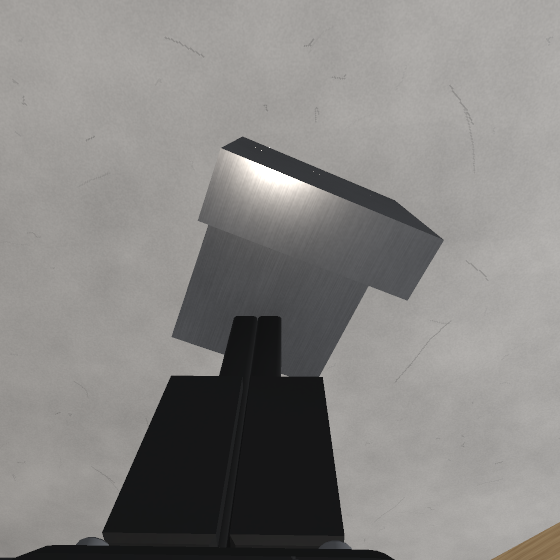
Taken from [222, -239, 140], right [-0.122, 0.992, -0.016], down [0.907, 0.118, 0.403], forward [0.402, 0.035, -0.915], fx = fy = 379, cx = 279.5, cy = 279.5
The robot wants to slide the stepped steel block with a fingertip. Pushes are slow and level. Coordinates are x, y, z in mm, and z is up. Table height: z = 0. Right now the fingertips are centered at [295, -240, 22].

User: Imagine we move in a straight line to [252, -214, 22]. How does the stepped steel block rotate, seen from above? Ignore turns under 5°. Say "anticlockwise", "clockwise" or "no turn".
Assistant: anticlockwise

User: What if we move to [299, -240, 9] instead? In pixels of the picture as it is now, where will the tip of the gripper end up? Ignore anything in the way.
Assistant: [259, 323]

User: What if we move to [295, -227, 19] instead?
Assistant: [294, 331]

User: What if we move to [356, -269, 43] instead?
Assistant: [160, 491]
